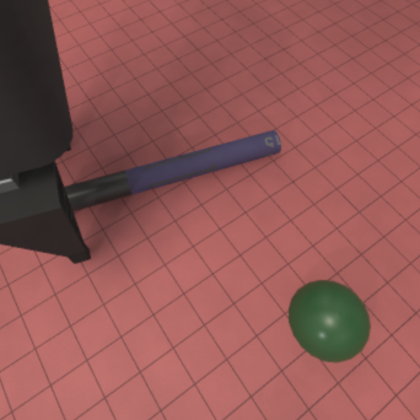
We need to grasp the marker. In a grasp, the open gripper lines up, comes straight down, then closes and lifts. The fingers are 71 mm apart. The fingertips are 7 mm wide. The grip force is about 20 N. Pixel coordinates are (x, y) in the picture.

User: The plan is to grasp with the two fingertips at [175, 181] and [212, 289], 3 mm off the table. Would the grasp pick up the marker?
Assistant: No.
